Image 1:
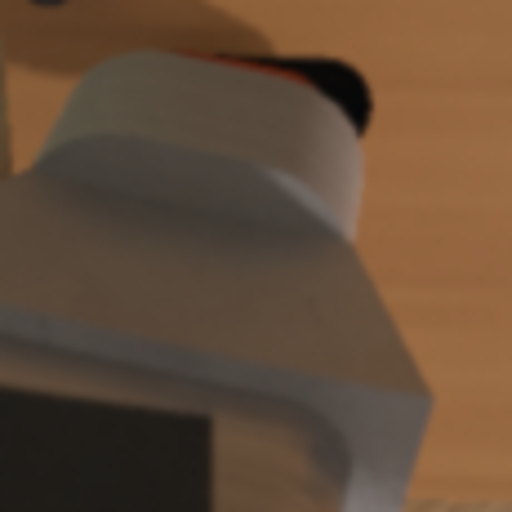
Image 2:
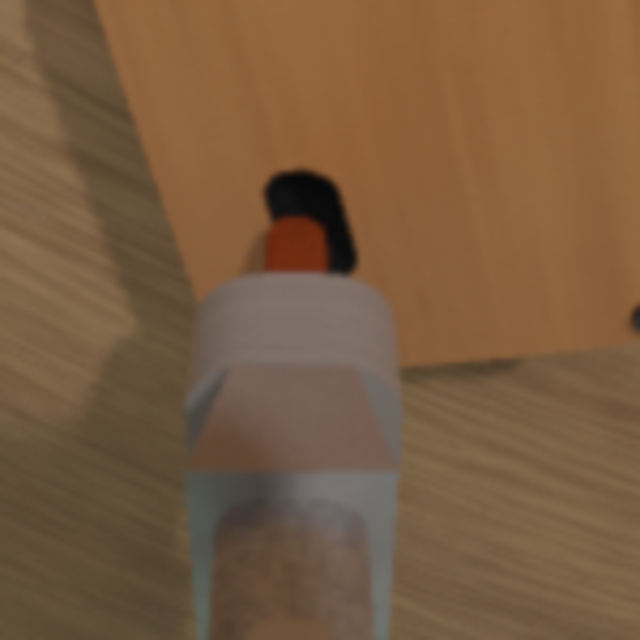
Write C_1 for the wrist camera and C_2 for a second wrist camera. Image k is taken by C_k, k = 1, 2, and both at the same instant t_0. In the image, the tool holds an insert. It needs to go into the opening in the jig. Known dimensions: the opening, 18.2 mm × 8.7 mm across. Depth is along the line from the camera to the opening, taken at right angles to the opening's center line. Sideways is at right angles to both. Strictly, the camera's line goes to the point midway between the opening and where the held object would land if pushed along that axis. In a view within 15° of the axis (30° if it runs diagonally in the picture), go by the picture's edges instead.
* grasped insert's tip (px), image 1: (234, 93)
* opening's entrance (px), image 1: (273, 103)
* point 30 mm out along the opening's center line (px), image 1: (219, 231)
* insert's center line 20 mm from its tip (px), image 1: (197, 205)
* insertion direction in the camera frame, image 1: [0.11, -0.24, 0.96]
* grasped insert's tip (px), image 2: (295, 265)
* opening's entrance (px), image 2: (311, 227)
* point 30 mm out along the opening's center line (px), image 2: (271, 406)
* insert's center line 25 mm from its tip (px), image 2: (293, 411)
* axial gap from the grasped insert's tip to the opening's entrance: 3.5 mm
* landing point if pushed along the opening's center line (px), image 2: (299, 246)
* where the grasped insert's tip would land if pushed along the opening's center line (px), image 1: (240, 81)

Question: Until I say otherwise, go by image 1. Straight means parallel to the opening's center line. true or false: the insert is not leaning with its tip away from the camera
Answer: true

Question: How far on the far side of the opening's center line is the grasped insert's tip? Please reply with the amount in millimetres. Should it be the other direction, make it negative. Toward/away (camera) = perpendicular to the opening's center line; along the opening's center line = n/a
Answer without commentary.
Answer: -0.7

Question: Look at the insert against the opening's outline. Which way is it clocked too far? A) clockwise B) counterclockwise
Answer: A

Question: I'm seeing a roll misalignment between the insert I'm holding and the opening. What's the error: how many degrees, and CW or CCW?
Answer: 12° CW

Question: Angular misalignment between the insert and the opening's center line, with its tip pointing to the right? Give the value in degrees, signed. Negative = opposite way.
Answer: -4

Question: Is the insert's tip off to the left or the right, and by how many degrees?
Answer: The left, 4°

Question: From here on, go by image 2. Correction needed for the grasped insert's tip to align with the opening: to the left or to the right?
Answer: right

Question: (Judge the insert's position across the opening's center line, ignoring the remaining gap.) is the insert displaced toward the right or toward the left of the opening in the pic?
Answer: toward the left

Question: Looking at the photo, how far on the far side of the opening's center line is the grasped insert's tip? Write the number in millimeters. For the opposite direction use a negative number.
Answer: 3.7

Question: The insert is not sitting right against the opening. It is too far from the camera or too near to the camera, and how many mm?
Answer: Too far from the camera, by 3.7 mm.
